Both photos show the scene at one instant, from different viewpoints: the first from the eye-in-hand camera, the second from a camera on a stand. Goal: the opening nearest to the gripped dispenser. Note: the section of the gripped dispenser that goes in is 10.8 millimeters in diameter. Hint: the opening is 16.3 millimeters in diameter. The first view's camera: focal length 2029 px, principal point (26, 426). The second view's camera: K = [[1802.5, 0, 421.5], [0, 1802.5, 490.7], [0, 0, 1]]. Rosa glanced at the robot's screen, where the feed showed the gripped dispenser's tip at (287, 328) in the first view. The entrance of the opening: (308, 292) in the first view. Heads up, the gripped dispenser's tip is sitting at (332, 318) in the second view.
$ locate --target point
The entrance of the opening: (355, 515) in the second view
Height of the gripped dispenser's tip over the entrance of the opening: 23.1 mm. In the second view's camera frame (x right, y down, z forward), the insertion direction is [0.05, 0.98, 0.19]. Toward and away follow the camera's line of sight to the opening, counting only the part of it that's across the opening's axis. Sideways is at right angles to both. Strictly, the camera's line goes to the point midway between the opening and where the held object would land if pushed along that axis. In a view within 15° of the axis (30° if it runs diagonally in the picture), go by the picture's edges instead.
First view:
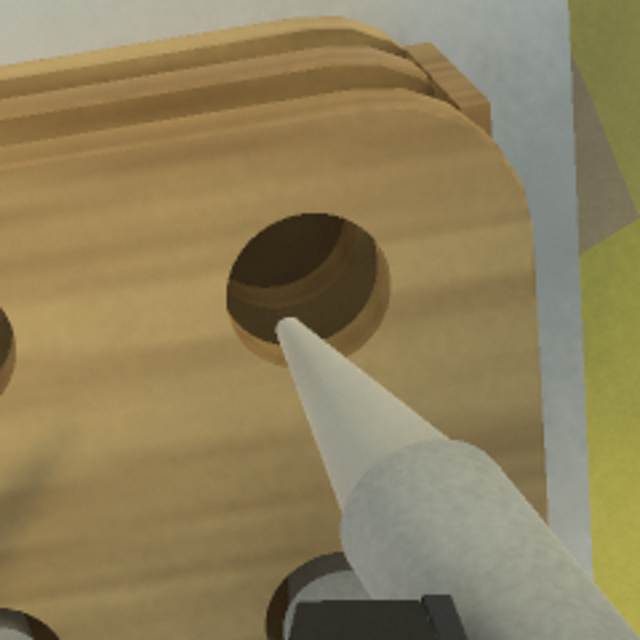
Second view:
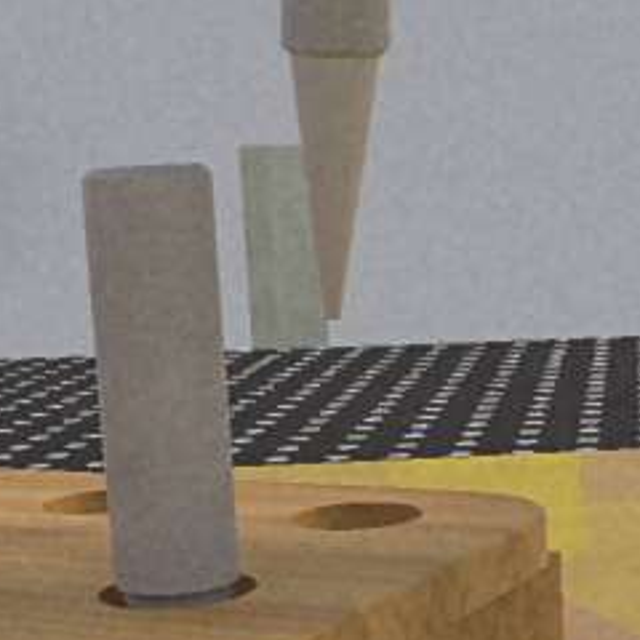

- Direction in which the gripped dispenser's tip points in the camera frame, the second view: [-0.03, 0.95, 0.33]
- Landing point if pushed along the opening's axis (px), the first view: (247, 241)
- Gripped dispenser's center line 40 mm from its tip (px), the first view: (464, 571)
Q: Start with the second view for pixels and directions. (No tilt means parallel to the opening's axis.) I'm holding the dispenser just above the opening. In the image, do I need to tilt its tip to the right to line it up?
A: Yes
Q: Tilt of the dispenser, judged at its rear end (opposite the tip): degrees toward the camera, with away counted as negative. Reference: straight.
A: 8°
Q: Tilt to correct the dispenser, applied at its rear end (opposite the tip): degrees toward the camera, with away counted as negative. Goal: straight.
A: -8°
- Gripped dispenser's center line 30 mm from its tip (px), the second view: (335, 66)
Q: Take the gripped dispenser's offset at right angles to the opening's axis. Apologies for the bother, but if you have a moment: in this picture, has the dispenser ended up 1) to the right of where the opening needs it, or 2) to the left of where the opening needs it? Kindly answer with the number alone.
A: 2
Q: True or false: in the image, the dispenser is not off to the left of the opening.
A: False
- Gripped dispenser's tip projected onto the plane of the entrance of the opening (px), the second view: (343, 503)
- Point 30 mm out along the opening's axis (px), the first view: (371, 415)
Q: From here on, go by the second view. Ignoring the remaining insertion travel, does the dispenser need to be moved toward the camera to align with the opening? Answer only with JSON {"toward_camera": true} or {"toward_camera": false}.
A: {"toward_camera": true}
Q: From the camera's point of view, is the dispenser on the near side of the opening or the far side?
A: The far side.
